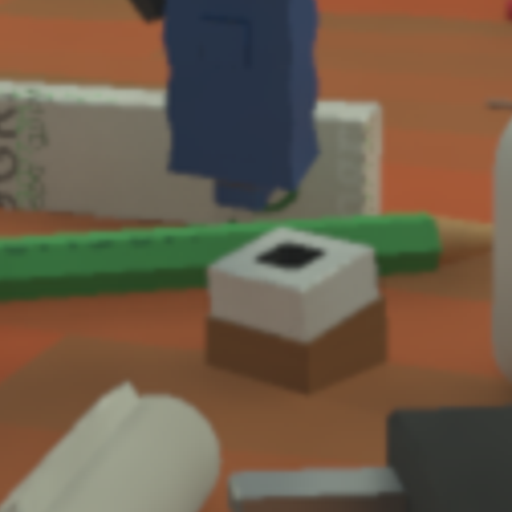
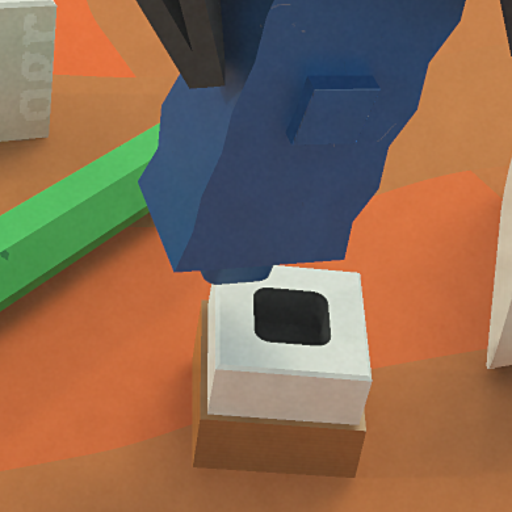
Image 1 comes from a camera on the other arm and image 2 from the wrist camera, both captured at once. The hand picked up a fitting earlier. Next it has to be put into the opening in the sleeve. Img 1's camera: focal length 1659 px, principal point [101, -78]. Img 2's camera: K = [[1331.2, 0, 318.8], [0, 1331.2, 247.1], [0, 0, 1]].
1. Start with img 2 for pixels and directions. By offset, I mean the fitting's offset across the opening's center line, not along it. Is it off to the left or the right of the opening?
left
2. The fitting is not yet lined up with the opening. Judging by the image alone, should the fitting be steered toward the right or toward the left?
Toward the right
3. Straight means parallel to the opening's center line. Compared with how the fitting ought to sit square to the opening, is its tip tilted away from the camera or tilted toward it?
Away from the camera
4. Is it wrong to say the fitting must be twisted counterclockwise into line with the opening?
Yes
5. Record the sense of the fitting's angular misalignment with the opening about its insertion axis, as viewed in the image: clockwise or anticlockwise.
anticlockwise
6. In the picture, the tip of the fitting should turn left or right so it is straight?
right
